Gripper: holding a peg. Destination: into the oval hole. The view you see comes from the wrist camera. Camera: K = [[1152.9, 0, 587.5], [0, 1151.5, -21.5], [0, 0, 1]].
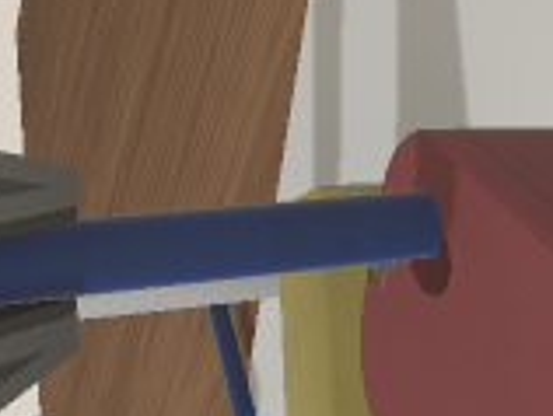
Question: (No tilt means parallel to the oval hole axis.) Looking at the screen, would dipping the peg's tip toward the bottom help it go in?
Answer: Yes
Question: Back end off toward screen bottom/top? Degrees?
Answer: Toward screen bottom, 2°
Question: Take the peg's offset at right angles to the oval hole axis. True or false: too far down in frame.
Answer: False
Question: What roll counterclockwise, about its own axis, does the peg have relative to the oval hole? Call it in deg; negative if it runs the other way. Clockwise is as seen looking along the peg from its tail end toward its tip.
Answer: 14
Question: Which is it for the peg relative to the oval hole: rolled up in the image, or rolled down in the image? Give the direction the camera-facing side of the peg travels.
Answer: up
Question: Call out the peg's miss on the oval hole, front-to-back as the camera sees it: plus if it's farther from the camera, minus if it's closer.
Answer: -1.1 mm
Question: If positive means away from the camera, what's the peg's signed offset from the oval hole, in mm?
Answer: -1.1 mm
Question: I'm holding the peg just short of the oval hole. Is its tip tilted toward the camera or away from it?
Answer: Toward the camera.
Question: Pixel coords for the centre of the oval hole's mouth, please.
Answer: [428, 253]
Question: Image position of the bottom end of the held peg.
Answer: [426, 223]
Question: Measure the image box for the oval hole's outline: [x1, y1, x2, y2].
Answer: [407, 210, 450, 296]
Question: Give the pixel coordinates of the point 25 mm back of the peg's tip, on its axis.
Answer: [102, 254]
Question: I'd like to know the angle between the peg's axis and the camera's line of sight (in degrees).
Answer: 72°
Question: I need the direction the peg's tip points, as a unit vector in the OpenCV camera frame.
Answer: [0.90, 0.00, 0.44]
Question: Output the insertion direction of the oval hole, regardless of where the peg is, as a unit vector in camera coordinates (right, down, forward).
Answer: [0.84, 0.06, 0.53]
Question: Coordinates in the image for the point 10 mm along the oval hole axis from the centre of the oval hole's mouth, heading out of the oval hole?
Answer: [313, 260]
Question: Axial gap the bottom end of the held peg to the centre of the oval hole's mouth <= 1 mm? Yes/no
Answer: yes
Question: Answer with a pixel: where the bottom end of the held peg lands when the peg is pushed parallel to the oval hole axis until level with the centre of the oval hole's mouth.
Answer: [432, 222]
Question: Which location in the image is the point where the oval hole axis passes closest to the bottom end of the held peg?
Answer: [421, 253]
